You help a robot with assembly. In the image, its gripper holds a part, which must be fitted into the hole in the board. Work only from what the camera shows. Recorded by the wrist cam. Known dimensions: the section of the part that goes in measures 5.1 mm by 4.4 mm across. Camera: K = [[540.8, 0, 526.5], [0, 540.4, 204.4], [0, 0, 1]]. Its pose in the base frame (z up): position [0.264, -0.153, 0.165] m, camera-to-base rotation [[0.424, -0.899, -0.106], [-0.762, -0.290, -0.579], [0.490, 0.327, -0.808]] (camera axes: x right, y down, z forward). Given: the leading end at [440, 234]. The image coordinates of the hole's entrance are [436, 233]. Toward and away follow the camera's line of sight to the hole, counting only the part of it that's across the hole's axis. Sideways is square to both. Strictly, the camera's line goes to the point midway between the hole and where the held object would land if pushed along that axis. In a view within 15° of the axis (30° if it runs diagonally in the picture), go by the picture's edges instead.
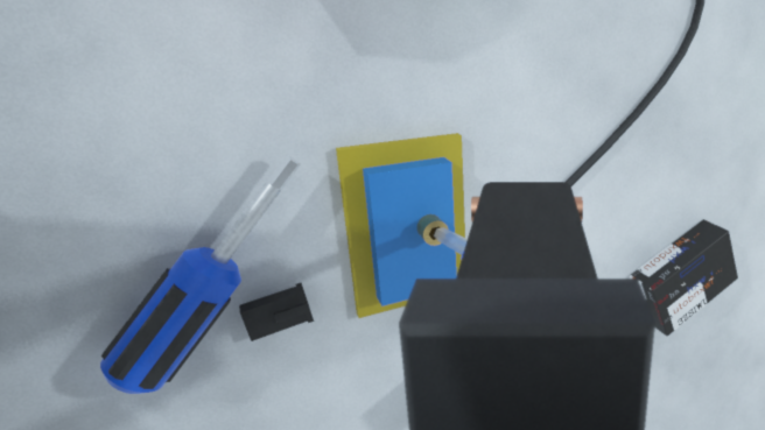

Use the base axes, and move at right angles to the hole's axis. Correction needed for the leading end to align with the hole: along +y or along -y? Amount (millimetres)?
1.0 mm +y

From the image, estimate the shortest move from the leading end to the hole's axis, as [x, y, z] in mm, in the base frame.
[-0.6, 1.0, 0.0]

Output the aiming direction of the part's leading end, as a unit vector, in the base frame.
[-0.17, -0.09, -0.98]

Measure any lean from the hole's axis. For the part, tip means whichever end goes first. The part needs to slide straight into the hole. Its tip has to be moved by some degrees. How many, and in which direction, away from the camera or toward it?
9 degrees, toward the camera.

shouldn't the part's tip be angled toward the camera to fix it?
yes

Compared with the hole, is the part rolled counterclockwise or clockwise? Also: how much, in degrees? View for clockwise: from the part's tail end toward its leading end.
0 deg

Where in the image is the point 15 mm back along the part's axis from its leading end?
[456, 242]

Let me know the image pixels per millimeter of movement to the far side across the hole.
2.4

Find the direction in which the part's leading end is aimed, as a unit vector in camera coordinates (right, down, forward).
[-0.48, -0.14, 0.86]

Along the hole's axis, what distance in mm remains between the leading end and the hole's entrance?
1.4 mm

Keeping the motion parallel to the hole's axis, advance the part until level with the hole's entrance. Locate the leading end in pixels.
[439, 232]
